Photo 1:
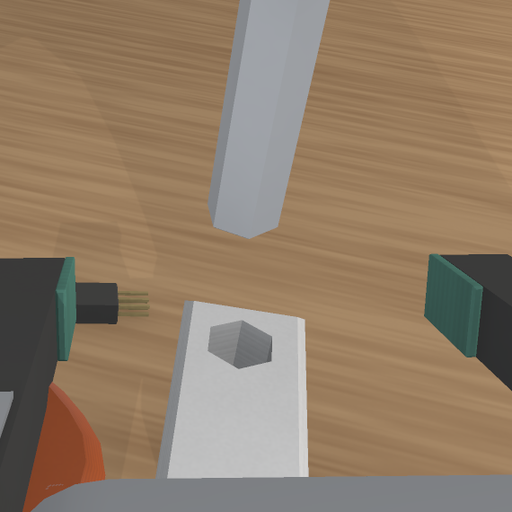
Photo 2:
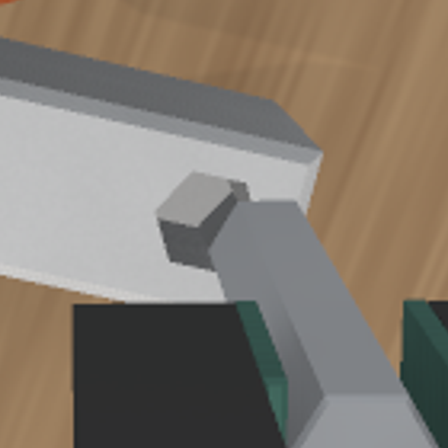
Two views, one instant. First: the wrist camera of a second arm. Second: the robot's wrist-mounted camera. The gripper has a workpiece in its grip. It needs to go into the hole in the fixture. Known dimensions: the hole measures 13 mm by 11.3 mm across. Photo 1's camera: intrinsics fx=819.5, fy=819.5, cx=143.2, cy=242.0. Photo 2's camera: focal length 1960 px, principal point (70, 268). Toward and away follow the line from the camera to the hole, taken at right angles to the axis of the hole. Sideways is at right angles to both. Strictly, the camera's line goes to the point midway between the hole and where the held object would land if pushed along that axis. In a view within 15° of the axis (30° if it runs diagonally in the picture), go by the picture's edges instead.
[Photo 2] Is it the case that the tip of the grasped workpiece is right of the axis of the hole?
yes
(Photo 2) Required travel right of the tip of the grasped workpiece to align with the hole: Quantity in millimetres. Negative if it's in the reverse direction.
-4.0
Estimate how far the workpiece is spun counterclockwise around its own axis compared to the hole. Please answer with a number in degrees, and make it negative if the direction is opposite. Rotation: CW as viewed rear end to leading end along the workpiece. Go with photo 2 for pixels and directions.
13.9
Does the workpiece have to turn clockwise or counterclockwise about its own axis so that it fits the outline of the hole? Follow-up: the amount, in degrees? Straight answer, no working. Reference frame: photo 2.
13.9° clockwise
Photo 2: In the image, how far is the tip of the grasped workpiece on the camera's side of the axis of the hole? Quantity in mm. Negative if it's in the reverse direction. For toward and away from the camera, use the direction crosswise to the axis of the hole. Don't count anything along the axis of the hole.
1.3
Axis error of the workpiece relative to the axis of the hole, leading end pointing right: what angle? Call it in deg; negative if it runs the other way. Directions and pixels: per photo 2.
2.3
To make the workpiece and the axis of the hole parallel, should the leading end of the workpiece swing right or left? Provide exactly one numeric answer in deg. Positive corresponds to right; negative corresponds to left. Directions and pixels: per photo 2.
-2.3
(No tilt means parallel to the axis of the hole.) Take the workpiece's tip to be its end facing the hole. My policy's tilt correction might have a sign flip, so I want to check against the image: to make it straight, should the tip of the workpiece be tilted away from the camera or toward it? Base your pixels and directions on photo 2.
The tip should be tilted toward the camera.
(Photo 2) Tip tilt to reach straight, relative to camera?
2.0° toward the camera.
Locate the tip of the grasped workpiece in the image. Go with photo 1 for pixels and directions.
(241, 217)
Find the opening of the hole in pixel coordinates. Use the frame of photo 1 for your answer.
(240, 343)
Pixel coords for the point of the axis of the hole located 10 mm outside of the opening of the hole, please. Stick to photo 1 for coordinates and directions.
(249, 300)
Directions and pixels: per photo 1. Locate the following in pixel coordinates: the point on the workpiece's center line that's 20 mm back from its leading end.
(262, 109)
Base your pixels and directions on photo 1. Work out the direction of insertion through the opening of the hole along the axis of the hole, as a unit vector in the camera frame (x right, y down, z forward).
[-0.08, 0.81, 0.58]
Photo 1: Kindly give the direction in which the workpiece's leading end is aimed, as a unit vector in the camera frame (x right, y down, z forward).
[-0.08, 0.78, 0.63]
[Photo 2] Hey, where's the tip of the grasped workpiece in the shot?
(265, 248)
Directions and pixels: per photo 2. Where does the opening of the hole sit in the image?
(207, 222)
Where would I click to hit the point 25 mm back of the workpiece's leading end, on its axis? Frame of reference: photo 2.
(294, 312)
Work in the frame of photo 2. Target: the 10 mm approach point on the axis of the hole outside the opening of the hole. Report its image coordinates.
(219, 243)
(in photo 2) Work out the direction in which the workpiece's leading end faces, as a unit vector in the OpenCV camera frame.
[-0.01, -0.25, 0.97]
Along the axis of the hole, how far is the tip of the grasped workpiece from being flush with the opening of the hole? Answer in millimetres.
25.3 mm
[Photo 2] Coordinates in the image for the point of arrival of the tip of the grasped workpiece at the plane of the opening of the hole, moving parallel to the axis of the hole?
(231, 195)
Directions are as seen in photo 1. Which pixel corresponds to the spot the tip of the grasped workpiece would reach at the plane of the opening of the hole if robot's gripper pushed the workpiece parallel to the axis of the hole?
(220, 333)
